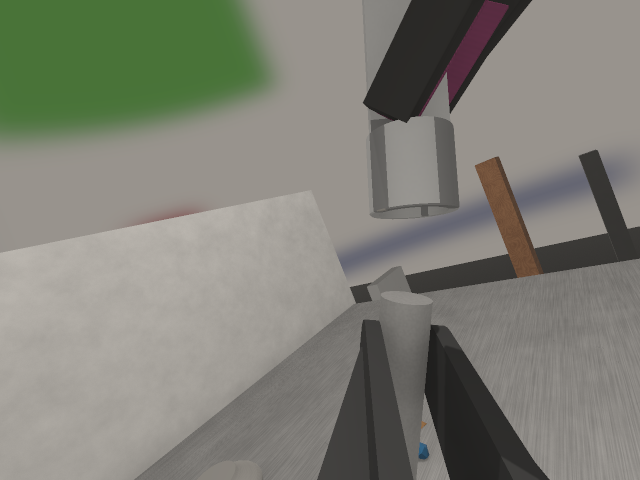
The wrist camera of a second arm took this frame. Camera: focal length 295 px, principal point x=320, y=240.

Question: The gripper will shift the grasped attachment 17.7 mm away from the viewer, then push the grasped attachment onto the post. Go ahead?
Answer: No. Tilt the grasped attachment's tail end 8° to the right and 7° toward the viewer, pivoting on its leading end. Then make that move, and push it straight on.
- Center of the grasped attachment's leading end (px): x=412, y=213
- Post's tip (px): x=406, y=297
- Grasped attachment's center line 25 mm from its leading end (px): x=406, y=111
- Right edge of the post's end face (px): x=432, y=301
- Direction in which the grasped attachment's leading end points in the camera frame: [0.04, 1.00, -0.08]
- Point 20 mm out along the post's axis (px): x=411, y=231
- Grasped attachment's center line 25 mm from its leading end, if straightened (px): x=422, y=104
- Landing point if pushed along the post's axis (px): x=403, y=315
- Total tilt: 11°
